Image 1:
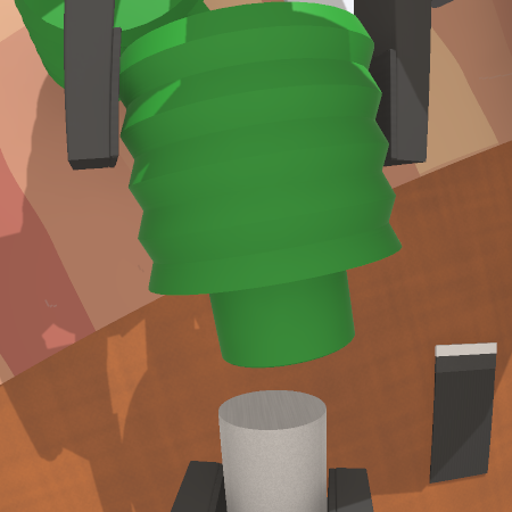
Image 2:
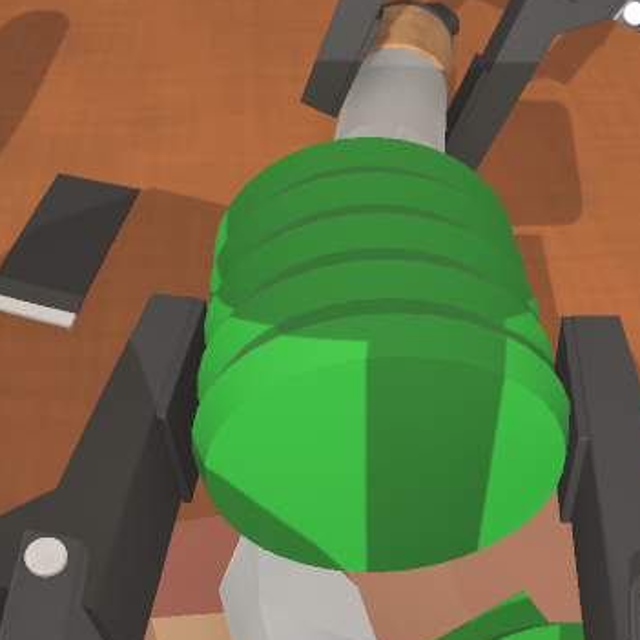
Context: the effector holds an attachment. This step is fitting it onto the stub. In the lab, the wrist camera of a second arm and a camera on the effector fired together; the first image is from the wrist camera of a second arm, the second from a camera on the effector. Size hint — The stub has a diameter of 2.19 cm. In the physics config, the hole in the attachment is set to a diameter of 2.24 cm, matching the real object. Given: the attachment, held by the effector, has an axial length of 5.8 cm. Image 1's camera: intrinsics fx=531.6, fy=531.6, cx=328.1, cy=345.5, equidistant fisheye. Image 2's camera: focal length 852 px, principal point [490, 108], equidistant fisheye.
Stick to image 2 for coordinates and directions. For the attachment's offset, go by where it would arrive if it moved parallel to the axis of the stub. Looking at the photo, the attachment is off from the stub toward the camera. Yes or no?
Yes
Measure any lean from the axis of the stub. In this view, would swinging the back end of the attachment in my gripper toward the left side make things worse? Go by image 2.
No
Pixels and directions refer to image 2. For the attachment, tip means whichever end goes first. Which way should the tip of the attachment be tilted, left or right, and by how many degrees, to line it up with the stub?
Right, 9 degrees
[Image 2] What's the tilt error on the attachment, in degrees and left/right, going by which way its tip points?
9° left
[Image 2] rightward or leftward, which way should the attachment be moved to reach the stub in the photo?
rightward
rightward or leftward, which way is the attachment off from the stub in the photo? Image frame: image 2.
leftward
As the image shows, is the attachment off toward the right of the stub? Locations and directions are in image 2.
No
